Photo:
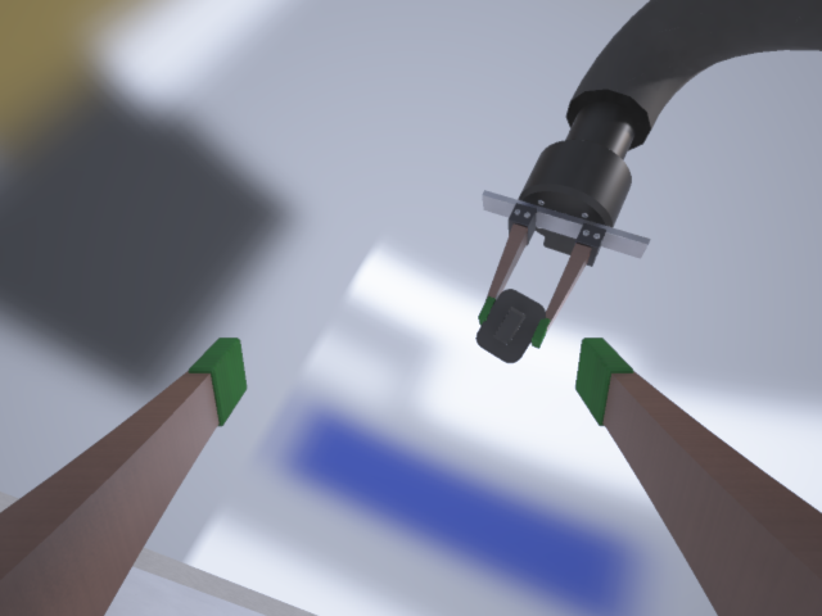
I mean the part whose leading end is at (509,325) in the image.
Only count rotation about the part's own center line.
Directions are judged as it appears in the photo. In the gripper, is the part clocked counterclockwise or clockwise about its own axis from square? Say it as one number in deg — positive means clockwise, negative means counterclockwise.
9
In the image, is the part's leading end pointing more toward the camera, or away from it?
toward
